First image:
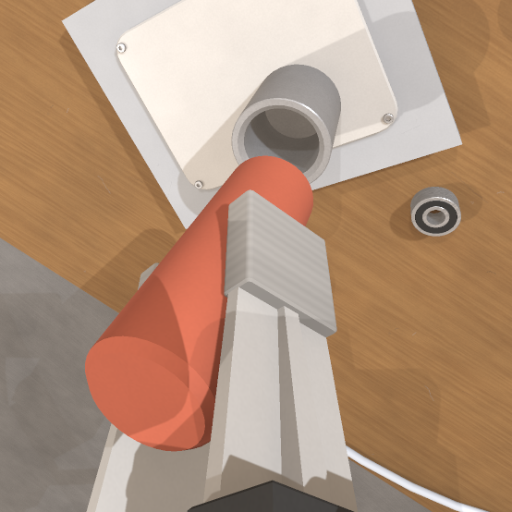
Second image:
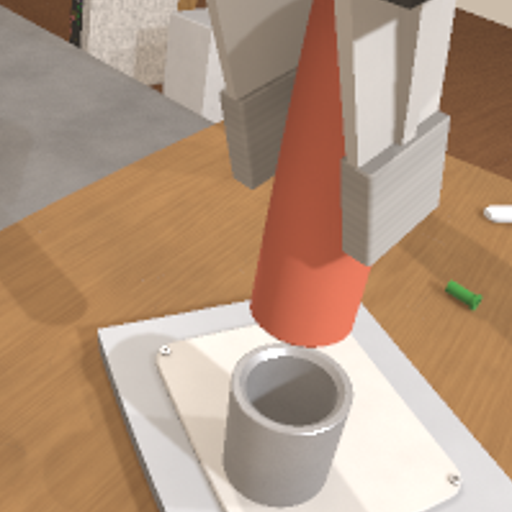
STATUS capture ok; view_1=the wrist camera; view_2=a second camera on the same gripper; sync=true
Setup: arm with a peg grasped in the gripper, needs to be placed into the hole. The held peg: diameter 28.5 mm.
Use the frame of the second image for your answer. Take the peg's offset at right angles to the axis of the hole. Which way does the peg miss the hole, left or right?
left

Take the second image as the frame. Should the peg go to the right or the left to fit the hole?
It should go to the right.

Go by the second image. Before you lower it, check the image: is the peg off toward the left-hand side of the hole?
Yes

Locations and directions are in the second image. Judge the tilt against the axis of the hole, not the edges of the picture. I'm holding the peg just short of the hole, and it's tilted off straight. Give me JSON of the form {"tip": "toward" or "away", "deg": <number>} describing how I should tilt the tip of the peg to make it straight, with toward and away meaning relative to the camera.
{"tip": "away", "deg": 5}

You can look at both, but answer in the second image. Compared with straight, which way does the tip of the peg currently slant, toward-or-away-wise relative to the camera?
Toward the camera

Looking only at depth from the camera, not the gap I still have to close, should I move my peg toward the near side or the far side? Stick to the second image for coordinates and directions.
Toward the far side.

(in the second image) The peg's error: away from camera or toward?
Toward the camera.

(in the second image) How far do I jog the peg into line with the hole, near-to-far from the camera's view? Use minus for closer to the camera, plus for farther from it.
+3.3 mm
